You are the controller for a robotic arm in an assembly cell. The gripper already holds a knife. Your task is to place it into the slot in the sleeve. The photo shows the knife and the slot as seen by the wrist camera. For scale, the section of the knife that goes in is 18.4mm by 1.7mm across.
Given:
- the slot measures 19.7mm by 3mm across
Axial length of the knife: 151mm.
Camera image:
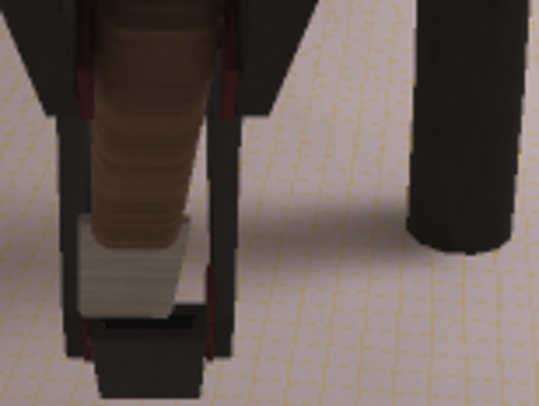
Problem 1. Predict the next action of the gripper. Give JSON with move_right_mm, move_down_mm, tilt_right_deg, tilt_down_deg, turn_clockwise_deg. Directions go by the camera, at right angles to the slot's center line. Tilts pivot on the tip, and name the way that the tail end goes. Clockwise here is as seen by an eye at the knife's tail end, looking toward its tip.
{"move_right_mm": 4.8, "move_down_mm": -1.2, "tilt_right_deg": -3, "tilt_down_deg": 0, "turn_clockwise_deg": 0}
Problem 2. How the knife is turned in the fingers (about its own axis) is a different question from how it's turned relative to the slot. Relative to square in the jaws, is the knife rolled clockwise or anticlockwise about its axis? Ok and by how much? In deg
0.0 degrees
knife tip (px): (124, 315)
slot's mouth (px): (148, 321)
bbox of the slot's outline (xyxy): [101, 314, 195, 328]
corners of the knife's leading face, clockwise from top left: (81, 312), (167, 313), (167, 317), (81, 316)
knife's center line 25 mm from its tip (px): (128, 281)
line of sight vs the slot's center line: 13.8 degrees
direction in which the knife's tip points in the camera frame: [-0.02, 0.39, 0.92]
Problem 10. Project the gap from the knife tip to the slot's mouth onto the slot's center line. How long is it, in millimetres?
Unclear when looking along the axis: about 0 to 21 mm. A look from the side would settle it.
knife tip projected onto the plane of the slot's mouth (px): (125, 326)
